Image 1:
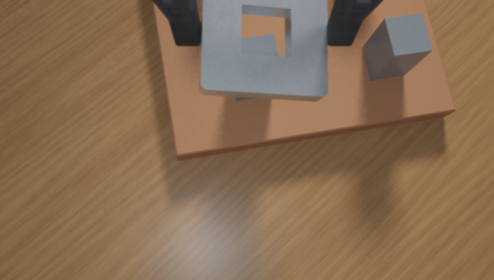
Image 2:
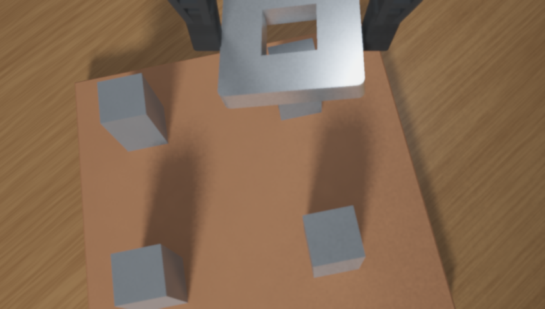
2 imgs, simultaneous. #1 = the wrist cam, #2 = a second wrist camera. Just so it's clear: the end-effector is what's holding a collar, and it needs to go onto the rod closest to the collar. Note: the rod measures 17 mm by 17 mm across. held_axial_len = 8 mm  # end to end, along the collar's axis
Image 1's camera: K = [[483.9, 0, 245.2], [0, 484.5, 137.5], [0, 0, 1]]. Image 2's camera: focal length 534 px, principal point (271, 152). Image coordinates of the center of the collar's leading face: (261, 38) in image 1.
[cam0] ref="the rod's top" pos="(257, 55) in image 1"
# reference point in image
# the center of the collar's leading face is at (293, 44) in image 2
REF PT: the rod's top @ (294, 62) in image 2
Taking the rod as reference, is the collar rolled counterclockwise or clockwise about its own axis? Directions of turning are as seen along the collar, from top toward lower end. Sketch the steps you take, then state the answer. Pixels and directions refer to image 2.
Across its lower end, its midline runs from (227, 51) to (361, 37)
Matched to the rod, that would run from (228, 61) to (359, 26)
So it's rolled about 11° clockwise
Answer: clockwise

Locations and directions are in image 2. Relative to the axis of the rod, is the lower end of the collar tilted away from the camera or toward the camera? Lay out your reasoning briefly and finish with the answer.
If it were straight, the collar would be seen about 31° from end-on
It's seen about 36° from end-on
Its top leans 36 - 31 = 5° away from the camera, so its lower end points toward the camera
Answer: toward

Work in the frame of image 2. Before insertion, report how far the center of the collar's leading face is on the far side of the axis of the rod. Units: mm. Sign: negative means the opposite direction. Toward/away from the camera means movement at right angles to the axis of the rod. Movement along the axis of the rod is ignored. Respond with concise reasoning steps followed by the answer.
Image 2: lower end at (293, 44), rod at (294, 62)
Image 1: lower end at (261, 38), rod at (257, 55)
Let g be the gap along the axis, d the offset away from image 2's camera, and s the offset to the right in image 2
s ≈ 0.1 mm
In image 2 it looks 6.1 mm out along the axis: 0.49 g + 0.87 d = 6.1
In image 1 it looks 6.3 mm out along the axis: 0.4 g - 0.87 d - 0.28 s = 6.3
Solving: g = 14.0 mm, d = -0.9 mm
Answer: -0.9

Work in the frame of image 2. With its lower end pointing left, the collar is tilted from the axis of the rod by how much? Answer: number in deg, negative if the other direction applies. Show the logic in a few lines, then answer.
Lower end at (293, 44)
10 mm back along its center line: (288, 26)
If it were straight, that would be at (291, 28)
The difference has a component of 3.3 px left
At about 3.1 px/mm, that's 3.3 / 3.1 = 1.1 mm
Its top leans asin(1.1 / 10) = 6° that way, so its lower end points right
Answer: -6
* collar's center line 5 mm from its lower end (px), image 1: (264, 34)
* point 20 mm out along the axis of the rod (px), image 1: (263, 33)
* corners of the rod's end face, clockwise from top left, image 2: (267, 47), (312, 37), (322, 78), (275, 87)
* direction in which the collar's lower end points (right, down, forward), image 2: [0.19, 0.40, 0.90]
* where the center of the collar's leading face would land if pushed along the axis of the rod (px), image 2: (294, 64)
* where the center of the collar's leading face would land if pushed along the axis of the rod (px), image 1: (257, 53)

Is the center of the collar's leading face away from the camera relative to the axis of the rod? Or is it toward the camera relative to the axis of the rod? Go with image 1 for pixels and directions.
away
